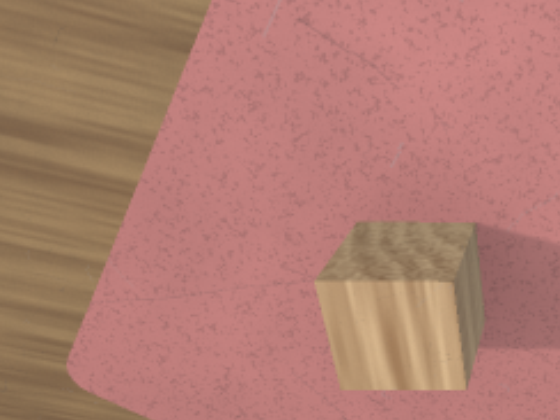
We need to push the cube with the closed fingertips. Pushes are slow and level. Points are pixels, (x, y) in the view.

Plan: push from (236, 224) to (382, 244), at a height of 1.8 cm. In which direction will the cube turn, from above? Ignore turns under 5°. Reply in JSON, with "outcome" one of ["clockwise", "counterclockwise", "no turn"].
{"outcome": "clockwise"}
